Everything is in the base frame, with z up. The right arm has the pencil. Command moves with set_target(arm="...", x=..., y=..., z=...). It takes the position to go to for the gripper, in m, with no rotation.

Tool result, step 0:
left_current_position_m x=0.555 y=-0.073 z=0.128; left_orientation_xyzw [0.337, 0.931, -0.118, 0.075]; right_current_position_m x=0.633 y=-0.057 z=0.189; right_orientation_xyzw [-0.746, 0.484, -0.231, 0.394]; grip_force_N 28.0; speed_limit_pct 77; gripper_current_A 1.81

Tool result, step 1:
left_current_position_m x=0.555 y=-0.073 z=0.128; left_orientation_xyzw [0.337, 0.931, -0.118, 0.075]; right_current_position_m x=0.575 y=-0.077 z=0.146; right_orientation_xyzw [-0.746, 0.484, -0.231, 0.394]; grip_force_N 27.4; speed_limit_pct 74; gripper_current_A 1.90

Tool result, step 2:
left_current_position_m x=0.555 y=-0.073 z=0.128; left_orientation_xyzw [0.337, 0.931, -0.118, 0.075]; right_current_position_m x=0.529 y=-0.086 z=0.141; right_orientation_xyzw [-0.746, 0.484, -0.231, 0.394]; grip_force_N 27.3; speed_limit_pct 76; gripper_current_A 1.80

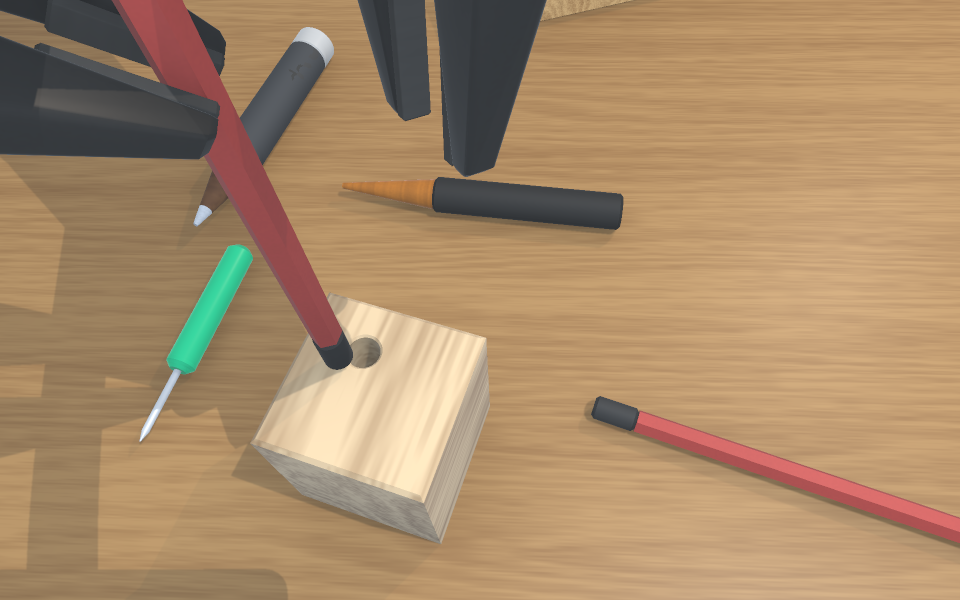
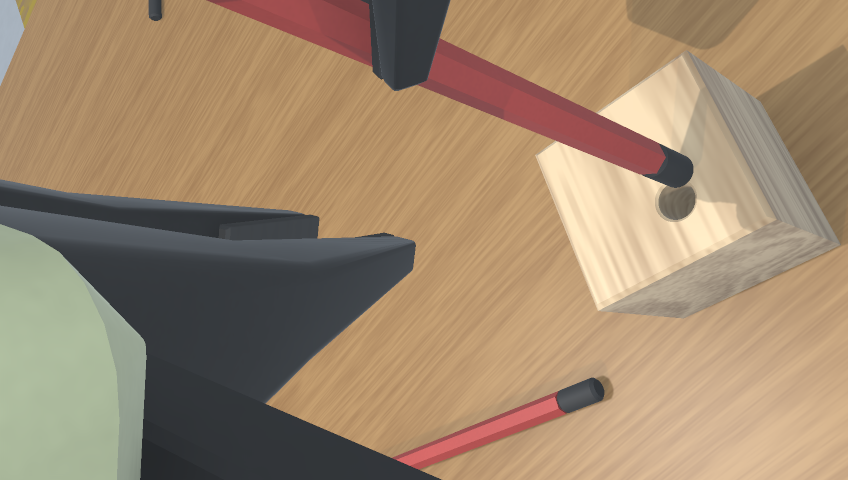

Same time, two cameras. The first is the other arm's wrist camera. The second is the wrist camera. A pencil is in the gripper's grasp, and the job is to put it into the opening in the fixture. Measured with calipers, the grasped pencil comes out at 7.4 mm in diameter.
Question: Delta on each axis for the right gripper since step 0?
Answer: x=-0.104 y=-0.029 z=-0.048
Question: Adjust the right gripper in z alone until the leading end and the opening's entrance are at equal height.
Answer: set_target(arm="right", x=0.529, y=-0.086, z=0.139)
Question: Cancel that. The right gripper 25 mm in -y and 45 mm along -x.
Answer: set_target(arm="right", x=0.484, y=-0.111, z=0.141)
